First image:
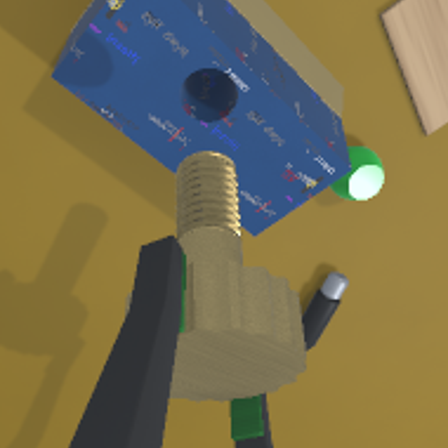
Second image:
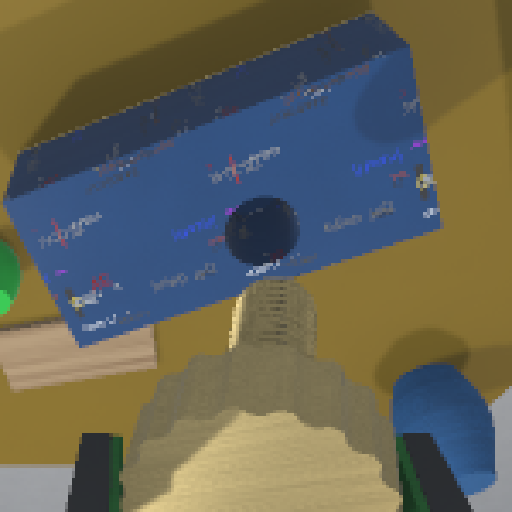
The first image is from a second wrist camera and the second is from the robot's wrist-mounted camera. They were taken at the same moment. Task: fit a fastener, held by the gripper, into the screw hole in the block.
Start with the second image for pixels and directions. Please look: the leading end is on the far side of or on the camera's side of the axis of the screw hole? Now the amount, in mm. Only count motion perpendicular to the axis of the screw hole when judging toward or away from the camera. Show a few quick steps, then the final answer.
The second image: leading end at (275, 311), screw hole at (262, 232)
The first image: leading end at (206, 171), screw hole at (208, 96)
Let g be the gap along the axis, d the offset away from the second image's camera, and s the offset to the right in the second image
s ≈ -2.3 mm
In the second image it looks 19.0 mm out along the axis: 0.46 g + 0.89 d + 0.01 s = 19.0
In the first image it looks 22.9 mm out along the axis: 0.48 g - 0.64 d - 0.6 s = 22.9
Solving: g = 43.4 mm, d = -1.1 mm
So: Camera's side, 1.1 mm
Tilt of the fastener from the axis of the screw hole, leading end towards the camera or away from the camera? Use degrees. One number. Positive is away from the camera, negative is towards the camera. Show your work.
Leading end at (275, 311)
50 mm back along its center line: (262, 446)
If it were straight, that would be at (313, 451)
The difference has a component of 14.7 px towards the camera
At about 3.94 px/mm, that's 14.7 / 3.94 = 3.7 mm
Its back end leans asin(3.7 / 50) = 4° that way, so its leading end points away from the camera
So: 4
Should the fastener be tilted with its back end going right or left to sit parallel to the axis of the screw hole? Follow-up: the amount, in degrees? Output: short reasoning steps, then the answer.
Leading end at (275, 311)
50 mm back along its center line: (262, 446)
If it were straight, that would be at (313, 451)
The difference has a component of 47.2 px left
At about 5.37 px/mm, that's 47.2 / 5.37 = 8.8 mm
Its back end leans asin(8.8 / 50) = 10° that way, so its leading end points right
So: Right, 10°
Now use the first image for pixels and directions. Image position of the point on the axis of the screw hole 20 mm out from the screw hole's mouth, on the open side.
(206, 125)
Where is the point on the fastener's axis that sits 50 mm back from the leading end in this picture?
(210, 304)
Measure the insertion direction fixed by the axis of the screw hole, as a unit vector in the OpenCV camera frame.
[0.09, -0.76, 0.64]
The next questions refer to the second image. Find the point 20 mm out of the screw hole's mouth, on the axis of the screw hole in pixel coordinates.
(272, 265)
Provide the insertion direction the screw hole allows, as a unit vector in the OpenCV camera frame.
[0.00, -0.59, 0.81]
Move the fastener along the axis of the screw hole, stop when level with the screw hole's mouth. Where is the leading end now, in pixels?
(253, 231)
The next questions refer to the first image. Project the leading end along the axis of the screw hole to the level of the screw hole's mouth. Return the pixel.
(211, 102)
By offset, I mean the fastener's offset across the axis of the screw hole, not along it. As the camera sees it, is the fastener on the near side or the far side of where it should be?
the far side
